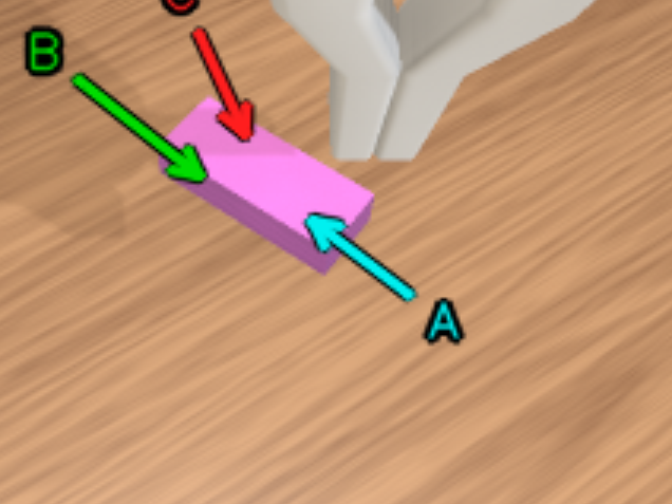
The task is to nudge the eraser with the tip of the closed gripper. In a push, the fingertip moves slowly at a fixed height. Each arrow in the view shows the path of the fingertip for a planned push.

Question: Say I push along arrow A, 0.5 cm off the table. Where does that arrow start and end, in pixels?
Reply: From (409, 294) to (312, 220)

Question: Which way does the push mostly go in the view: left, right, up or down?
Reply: left

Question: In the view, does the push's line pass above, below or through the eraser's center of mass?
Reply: Through it

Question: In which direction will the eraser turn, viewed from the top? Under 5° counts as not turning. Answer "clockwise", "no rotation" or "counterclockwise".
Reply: no rotation
